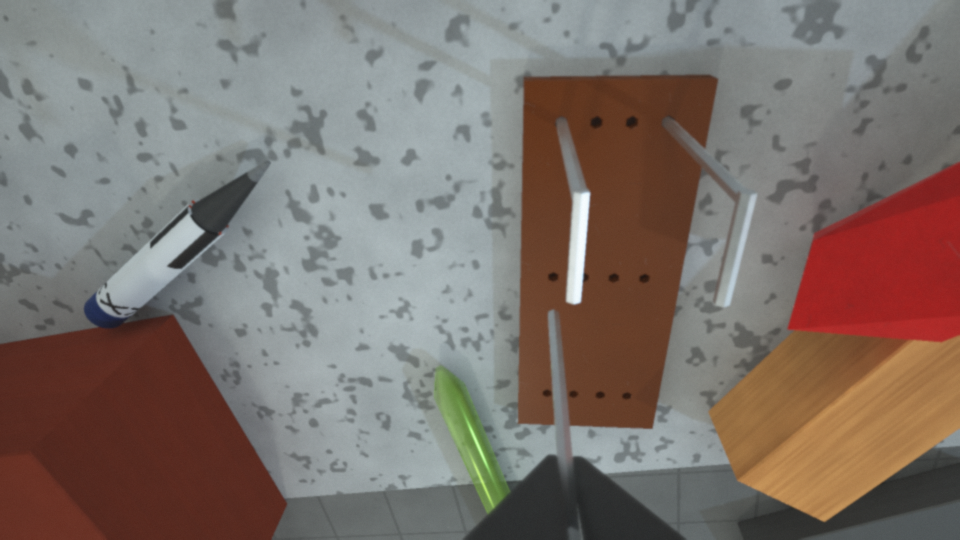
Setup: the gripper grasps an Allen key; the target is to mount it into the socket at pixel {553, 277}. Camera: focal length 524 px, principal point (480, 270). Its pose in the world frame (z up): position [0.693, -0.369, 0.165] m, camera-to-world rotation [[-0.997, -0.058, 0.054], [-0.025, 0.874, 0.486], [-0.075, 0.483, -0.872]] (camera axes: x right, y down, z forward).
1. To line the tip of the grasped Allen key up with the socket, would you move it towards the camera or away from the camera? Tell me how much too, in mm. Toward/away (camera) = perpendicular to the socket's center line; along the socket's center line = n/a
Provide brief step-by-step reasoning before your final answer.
Tip at (553, 313), socket at (553, 277)
Gap along the axis ≈ 36.2 mm
Pushed straight in, it lands at (548, 253)
Its miss has a component of 24.1 px towards the camera
Scale that way ≈ 2.6 px/mm
Offset = 24.1 / 2.6 = 9.3 mm
Final answer: Away, 9.3 mm
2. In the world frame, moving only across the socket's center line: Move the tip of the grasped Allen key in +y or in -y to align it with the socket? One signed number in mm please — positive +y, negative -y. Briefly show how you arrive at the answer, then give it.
Move right ≈ 0.9 mm, along [-0.99, -0.17, 0.00]
Move away from the camera ≈ 9.3 mm, along [-0.17, 0.99, 0.00]
y: 0.9 × -0.17 + 9.3 × 0.99 = 9.1 mm
Final answer: 9.1
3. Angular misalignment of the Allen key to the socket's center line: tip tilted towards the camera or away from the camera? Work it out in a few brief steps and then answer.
If it were straight, the Allen key would be seen about 34° from end-on
It's seen about 36° from end-on
Its back end leans 36 - 34 = 2° away from the camera, so its tip points towards the camera
Final answer: Towards
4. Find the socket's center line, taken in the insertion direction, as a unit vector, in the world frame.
[0.00, 0.00, -1.00]
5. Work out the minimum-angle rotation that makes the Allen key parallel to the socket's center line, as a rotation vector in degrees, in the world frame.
[2, 0, 0]
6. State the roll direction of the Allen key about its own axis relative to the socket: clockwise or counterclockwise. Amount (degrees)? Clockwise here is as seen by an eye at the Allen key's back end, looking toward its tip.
Can't tell exactly from this view: somewhere between 24° clockwise and 4° counterclockwise. A closer look or another angle would help.
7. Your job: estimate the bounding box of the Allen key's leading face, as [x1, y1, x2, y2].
[548, 309, 558, 318]
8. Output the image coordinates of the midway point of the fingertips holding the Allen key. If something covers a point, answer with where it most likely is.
(564, 462)
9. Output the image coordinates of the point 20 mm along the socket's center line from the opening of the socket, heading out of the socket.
(556, 309)
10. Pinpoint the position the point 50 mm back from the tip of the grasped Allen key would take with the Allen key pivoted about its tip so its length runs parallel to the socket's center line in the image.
(565, 459)
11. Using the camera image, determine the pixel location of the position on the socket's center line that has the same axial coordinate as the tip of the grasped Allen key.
(559, 340)
